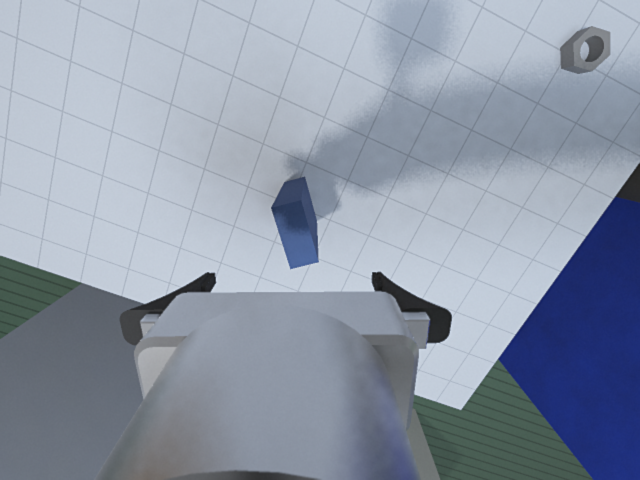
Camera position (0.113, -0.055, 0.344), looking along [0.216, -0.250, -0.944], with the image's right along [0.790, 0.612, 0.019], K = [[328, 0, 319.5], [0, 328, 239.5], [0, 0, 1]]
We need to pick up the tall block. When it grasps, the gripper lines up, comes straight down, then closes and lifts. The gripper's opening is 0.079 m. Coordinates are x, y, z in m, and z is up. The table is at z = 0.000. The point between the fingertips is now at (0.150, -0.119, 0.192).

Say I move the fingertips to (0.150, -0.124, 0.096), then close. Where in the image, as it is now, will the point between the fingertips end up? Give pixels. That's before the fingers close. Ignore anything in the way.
(297, 228)

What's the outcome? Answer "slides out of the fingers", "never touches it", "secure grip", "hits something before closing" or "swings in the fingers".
secure grip

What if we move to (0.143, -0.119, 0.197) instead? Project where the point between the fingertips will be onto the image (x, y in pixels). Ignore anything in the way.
(282, 274)

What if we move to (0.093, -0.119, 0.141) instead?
(223, 190)
